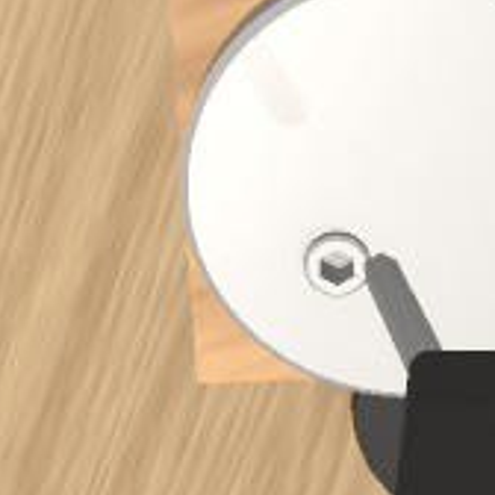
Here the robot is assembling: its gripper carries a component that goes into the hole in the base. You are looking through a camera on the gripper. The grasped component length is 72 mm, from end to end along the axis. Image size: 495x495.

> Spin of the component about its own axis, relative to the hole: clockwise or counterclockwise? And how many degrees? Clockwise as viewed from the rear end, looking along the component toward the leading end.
clockwise, 1°

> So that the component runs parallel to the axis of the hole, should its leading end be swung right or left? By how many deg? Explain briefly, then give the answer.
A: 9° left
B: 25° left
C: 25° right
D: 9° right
Leading end at (380, 269)
20 mm back along its center line: (415, 340)
If it were straight, that would be at (376, 369)
The difference has a component of 36.8 px right
At about 11.86 px/mm, that's 36.8 / 11.86 = 3.1 mm
Its rear end leans asin(3.1 / 20) = 9° that way, so its leading end points left
Answer: D

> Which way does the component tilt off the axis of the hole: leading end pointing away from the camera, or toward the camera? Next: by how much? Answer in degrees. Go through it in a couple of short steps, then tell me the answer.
Leading end at (380, 269)
20 mm back along its center line: (415, 340)
If it were straight, that would be at (376, 369)
The difference has a component of 28.4 px toward the camera
At about 10.72 px/mm, that's 28.4 / 10.72 = 2.6 mm
Its rear end leans asin(2.6 / 20) = 7° that way, so its leading end points away from the camera
Answer: away, 7°

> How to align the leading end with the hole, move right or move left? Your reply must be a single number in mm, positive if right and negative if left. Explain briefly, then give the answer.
Leading end at (380, 269), hole at (337, 267)
Gap along the axis ≈ 12.7 mm
Pushed straight in, it lands at (382, 216)
Its miss has a component of 41.9 px right
Scale that way ≈ 9.94 px/mm
Offset = 41.9 / 9.94 = 4.2 mm
Answer: -4.2

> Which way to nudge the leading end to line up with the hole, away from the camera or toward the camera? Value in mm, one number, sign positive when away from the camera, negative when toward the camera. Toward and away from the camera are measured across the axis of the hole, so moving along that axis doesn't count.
5.9

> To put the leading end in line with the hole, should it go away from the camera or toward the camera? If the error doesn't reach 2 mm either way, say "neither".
away

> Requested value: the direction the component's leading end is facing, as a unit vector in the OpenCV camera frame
[-0.21, -0.17, 0.96]

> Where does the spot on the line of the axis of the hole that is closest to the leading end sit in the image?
(331, 324)
